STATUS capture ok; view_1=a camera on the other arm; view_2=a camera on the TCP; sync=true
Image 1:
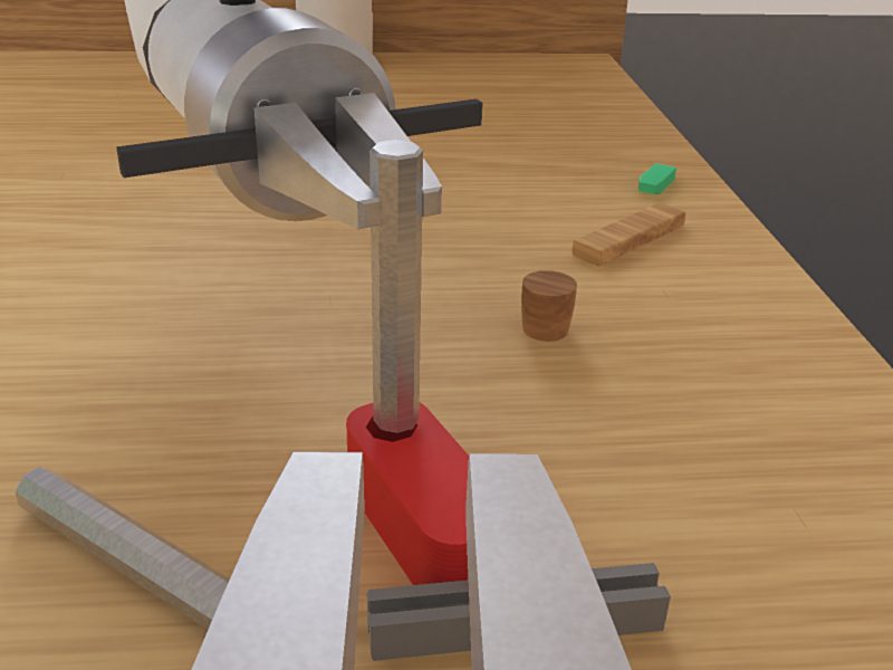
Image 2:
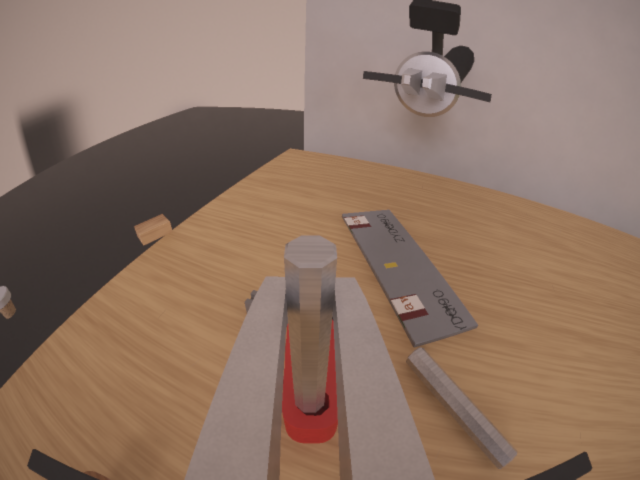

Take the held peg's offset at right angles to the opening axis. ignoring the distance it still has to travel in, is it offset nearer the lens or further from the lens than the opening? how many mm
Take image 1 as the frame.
further from the lens, 1 mm
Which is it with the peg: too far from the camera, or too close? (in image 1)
Too far from the camera, 1 mm.
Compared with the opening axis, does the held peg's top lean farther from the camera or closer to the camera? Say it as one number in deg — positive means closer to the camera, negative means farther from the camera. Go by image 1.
0
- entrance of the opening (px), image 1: (391, 426)
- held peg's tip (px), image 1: (396, 421)
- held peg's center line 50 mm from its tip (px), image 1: (396, 293)
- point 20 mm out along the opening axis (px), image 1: (391, 377)
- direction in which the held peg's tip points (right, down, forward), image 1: [-0.03, 0.86, 0.51]
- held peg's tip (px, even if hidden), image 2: (309, 400)
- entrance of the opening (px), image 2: (313, 401)
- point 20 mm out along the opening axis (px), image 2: (313, 384)
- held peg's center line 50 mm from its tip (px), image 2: (309, 348)
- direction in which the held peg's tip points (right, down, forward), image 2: [-0.03, 0.82, 0.58]
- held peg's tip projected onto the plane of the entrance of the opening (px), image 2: (309, 401)
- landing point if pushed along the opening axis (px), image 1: (396, 424)
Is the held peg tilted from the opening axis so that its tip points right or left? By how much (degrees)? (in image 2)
0°
